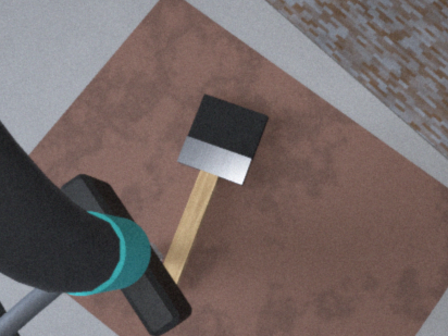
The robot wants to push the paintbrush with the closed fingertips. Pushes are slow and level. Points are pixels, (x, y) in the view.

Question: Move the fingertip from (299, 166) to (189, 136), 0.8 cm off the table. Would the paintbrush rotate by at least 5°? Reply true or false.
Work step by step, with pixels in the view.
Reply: In the view, it goes mostly left.
The center of mass is at (211, 170).
The push's line passes above the center of mass.
Pushing left, above the center of mass, turns it counterclockwise.
Answer: true
